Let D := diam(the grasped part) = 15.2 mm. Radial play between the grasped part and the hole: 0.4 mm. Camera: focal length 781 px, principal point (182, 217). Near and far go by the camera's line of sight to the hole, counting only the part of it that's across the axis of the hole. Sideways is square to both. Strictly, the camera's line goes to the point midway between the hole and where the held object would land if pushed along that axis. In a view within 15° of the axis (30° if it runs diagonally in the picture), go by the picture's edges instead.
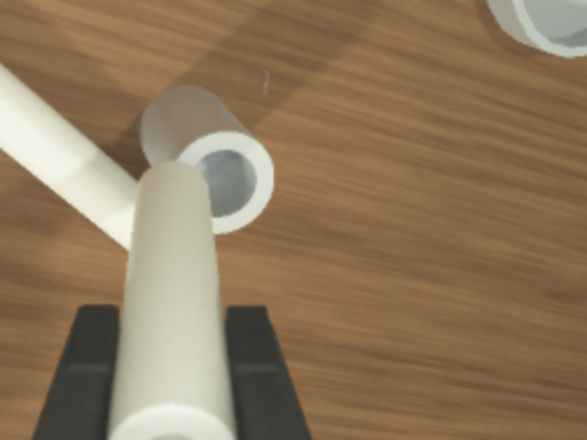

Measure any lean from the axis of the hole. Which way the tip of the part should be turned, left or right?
It should be turned to the left.
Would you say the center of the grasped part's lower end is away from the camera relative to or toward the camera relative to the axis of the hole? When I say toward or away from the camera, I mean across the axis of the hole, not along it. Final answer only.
Toward
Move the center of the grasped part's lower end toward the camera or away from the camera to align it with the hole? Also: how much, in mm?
6.8 mm away
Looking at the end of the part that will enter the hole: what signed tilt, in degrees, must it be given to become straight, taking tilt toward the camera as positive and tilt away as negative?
7°
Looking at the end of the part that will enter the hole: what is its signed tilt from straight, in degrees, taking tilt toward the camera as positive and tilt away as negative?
-7°
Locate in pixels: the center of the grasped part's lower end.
(172, 195)
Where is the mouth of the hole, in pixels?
(221, 184)
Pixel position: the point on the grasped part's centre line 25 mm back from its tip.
(172, 247)
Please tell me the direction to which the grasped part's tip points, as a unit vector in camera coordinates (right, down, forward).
[-0.01, -0.40, 0.92]
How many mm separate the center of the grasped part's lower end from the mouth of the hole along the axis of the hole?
5.8 mm
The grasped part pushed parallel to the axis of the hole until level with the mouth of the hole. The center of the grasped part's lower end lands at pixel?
(167, 184)
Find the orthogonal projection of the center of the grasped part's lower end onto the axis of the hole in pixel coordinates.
(229, 194)
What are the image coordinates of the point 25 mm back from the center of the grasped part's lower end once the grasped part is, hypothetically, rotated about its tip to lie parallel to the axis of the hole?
(201, 249)
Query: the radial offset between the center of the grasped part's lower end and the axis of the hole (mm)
12.3
